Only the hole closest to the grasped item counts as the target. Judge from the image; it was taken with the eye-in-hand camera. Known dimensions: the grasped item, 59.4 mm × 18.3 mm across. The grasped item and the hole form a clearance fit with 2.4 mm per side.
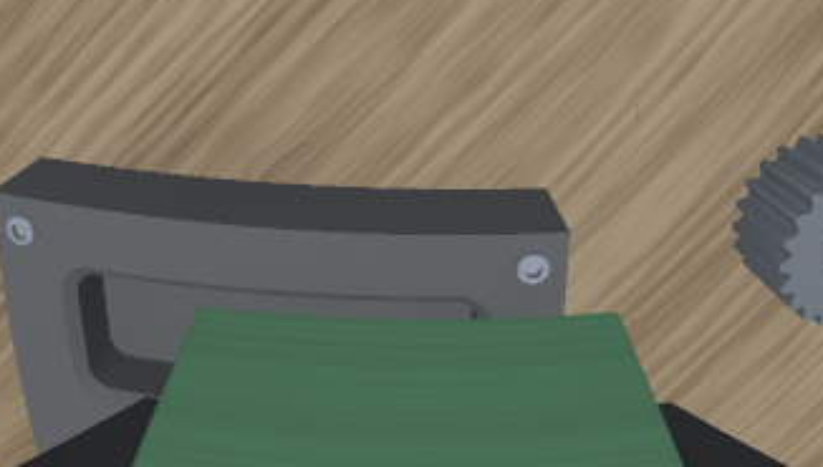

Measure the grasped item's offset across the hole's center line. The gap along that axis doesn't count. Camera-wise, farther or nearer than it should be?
Nearer
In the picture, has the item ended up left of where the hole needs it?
No
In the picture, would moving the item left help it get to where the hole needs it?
Yes
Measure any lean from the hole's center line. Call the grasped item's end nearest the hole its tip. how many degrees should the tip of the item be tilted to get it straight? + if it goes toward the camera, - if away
-7°
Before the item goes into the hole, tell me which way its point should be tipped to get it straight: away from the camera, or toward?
Away
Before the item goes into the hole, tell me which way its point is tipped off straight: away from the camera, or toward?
Toward
